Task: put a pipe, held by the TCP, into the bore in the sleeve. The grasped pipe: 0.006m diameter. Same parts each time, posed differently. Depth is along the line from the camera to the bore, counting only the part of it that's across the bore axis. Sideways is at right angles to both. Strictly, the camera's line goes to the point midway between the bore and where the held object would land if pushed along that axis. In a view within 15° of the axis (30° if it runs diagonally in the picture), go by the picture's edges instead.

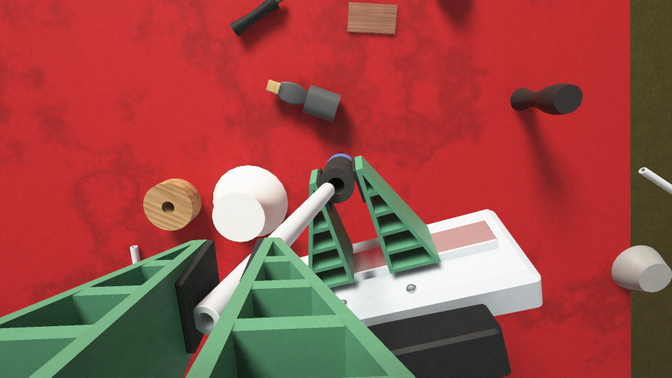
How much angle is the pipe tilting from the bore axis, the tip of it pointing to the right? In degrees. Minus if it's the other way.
8
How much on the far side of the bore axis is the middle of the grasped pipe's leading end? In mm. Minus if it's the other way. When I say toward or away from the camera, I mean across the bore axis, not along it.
2.3
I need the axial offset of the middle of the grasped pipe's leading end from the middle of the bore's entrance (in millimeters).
1.6

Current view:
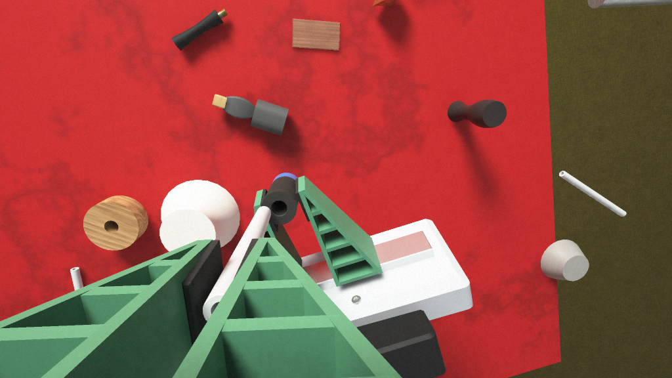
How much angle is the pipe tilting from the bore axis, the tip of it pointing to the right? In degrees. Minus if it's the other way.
-1
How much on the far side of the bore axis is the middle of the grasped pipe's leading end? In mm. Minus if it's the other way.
3.4
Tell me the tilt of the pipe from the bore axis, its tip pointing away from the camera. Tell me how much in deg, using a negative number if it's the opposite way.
10
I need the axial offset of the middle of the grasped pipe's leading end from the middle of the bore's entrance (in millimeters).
2.9

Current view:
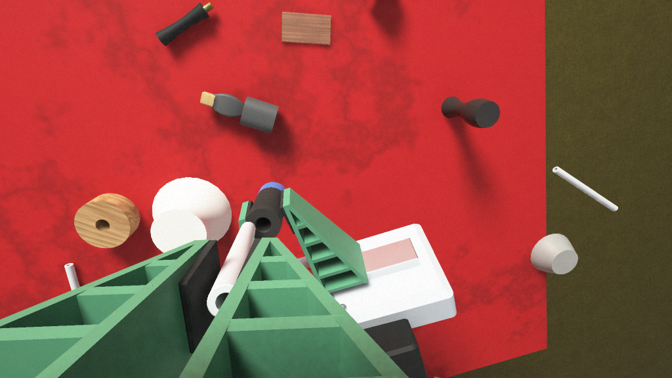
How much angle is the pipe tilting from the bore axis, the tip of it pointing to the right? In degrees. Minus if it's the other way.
-2
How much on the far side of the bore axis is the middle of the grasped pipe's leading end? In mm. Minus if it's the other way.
2.6
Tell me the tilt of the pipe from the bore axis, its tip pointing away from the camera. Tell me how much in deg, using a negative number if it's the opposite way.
20
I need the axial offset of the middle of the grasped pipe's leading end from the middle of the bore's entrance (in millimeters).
3.1

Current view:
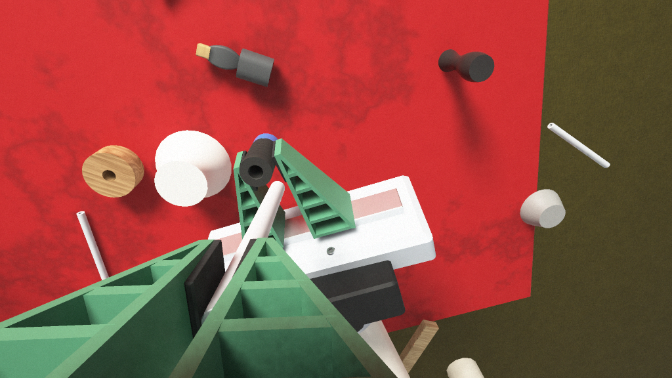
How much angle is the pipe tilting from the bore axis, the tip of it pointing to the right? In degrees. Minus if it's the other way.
3
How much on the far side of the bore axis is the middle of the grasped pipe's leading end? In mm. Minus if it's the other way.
-5.0
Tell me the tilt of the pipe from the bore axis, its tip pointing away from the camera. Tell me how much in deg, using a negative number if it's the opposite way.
11
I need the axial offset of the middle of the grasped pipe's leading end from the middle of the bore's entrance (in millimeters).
17.1

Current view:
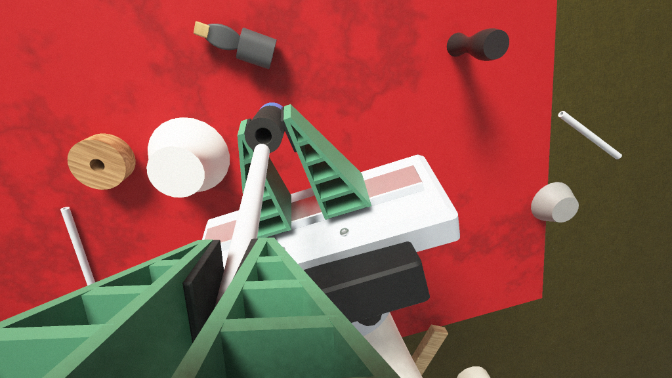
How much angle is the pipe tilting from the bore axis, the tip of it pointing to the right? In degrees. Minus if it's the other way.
-5
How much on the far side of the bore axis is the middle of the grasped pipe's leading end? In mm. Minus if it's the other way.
3.7
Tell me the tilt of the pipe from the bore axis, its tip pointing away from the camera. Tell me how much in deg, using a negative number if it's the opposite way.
-3
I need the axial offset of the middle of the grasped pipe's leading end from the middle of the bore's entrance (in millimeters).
6.4

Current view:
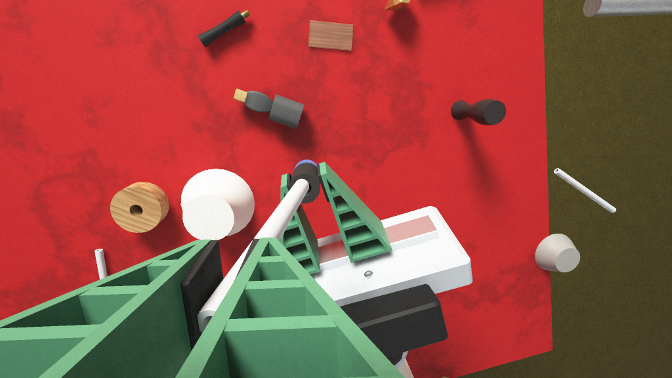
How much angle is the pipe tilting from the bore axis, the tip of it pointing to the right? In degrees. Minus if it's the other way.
8
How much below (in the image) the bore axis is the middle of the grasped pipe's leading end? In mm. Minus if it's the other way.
-7.6
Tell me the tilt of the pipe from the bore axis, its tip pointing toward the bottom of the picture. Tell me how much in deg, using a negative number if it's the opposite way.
-1
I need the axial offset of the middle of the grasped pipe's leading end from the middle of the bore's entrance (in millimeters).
22.6
